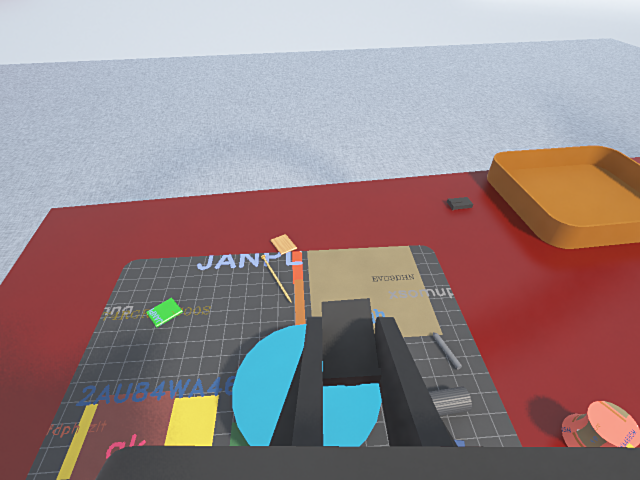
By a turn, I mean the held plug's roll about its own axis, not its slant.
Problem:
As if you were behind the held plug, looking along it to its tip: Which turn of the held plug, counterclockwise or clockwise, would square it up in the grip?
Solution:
clockwise
